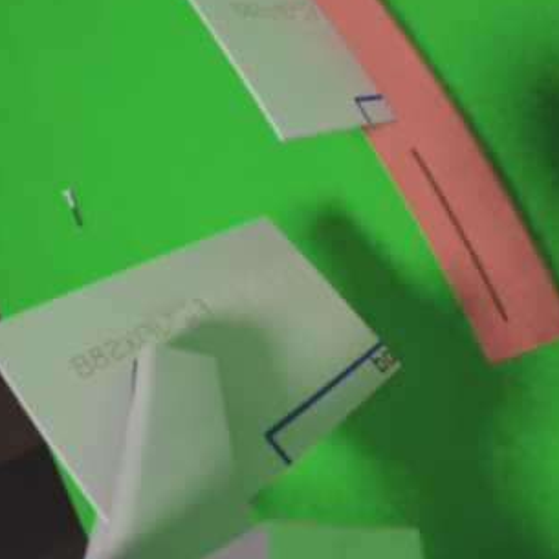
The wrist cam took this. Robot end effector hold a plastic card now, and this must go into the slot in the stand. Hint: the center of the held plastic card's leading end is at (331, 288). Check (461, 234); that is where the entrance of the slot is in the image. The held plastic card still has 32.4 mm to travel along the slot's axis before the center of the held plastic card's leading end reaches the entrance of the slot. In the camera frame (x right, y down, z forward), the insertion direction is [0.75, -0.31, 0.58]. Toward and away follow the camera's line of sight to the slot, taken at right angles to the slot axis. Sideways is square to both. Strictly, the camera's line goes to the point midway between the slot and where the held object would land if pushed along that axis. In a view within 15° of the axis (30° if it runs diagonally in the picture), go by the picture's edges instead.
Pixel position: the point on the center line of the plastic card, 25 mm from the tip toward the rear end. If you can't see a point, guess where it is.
(274, 323)
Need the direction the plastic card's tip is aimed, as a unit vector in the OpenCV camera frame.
[0.73, -0.33, 0.60]
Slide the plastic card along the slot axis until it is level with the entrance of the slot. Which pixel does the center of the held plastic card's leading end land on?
(390, 256)
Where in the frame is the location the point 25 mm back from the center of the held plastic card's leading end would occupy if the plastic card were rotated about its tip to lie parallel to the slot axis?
(271, 320)
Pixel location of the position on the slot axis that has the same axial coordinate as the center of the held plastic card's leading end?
(410, 265)
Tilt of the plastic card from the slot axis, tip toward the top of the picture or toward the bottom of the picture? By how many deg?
2° up
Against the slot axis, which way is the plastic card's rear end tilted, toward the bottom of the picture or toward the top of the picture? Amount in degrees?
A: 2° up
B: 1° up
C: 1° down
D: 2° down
D
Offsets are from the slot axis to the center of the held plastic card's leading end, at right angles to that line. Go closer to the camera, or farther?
Closer.
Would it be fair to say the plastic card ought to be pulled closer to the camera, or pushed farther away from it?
pulled
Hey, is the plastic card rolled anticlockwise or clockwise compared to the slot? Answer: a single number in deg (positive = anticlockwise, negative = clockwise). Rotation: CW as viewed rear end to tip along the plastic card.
+16
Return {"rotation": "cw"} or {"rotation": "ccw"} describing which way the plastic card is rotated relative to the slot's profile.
{"rotation": "ccw"}
